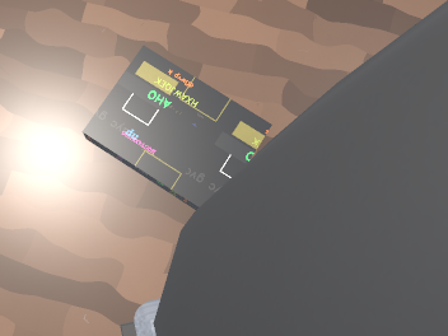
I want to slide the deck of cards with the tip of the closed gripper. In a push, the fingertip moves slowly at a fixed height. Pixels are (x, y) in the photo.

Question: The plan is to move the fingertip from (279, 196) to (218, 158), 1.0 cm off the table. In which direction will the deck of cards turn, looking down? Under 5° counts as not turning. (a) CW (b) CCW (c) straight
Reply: c
